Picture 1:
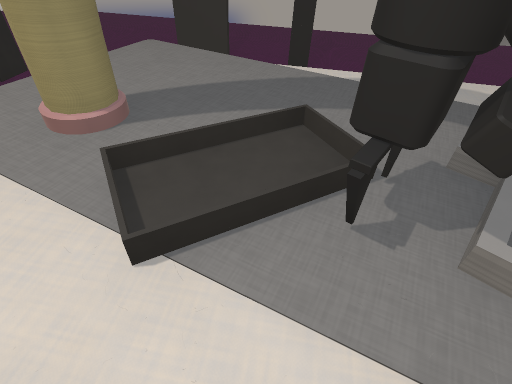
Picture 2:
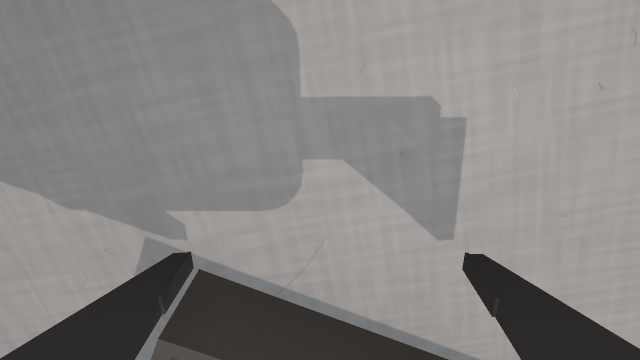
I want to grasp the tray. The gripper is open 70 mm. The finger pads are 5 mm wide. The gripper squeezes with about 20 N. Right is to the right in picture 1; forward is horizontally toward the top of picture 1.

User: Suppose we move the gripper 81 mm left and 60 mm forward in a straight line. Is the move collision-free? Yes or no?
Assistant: No
